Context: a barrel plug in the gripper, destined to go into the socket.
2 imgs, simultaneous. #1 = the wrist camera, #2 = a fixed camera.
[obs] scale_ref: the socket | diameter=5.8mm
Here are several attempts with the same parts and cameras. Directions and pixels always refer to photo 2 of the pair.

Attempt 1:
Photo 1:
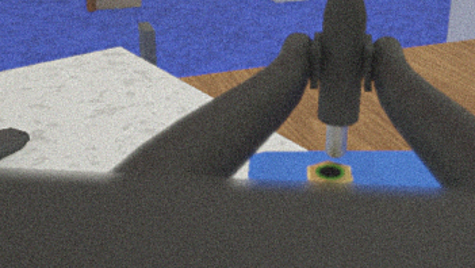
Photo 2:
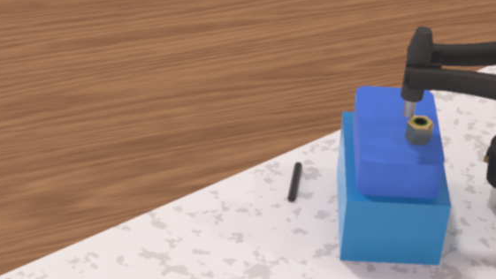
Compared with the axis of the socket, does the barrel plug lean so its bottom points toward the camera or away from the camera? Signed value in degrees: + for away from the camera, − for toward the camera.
-1

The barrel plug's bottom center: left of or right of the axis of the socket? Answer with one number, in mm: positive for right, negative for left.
-6.5
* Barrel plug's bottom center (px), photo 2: (407, 116)
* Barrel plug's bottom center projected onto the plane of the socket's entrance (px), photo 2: (407, 118)

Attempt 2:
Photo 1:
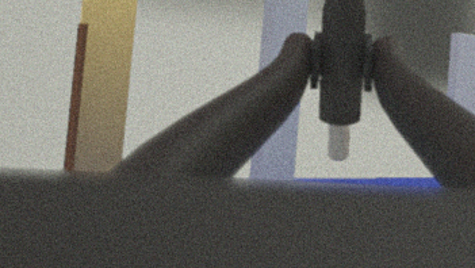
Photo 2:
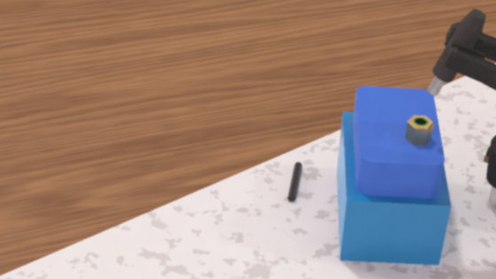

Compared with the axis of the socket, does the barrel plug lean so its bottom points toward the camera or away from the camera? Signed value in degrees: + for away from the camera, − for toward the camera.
1

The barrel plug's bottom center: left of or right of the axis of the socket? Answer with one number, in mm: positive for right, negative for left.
2.9
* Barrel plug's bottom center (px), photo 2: (432, 92)
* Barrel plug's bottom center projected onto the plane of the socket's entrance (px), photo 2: (427, 121)

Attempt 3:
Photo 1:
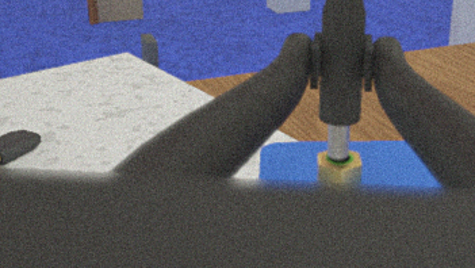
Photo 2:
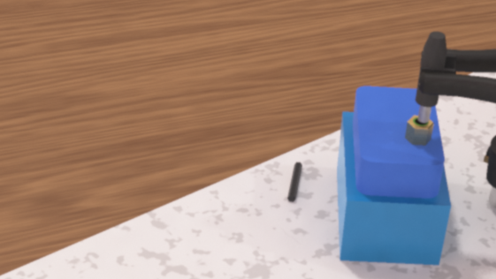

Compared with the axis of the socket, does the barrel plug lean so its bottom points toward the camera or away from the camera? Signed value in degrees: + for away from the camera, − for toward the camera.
0

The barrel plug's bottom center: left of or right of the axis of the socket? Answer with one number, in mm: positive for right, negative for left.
1.1
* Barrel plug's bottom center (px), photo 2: (423, 120)
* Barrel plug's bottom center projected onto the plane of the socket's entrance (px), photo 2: (422, 122)
